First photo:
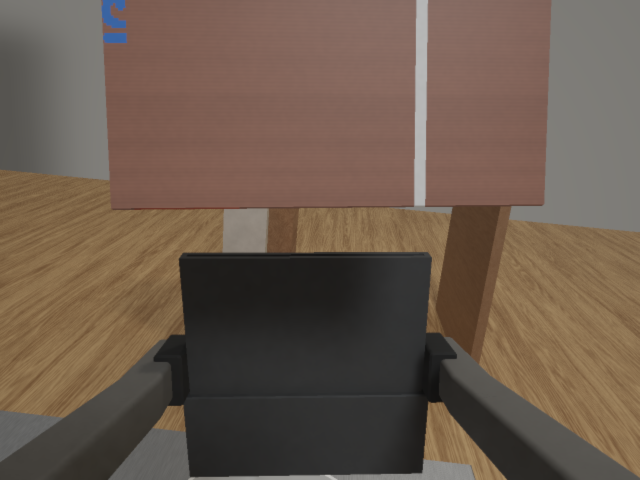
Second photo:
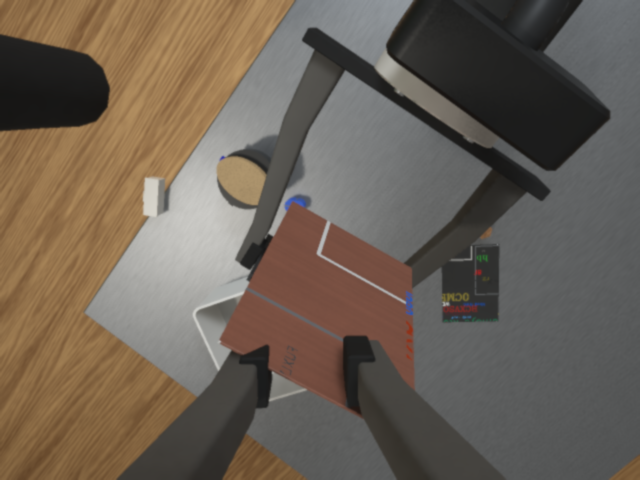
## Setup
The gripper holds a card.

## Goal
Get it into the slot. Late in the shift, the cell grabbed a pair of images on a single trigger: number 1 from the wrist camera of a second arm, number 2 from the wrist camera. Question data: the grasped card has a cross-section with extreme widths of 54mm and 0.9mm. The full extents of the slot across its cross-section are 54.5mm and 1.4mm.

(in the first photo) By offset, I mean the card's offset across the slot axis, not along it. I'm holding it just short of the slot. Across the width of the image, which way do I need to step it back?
To the left.

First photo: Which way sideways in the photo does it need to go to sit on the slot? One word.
left

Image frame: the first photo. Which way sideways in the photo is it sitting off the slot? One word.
right

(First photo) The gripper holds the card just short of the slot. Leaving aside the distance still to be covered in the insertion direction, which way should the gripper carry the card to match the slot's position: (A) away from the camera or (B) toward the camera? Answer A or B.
A

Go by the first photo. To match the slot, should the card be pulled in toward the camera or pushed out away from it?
Pushed out

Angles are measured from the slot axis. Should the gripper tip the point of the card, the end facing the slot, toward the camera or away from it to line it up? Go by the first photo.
Away from it
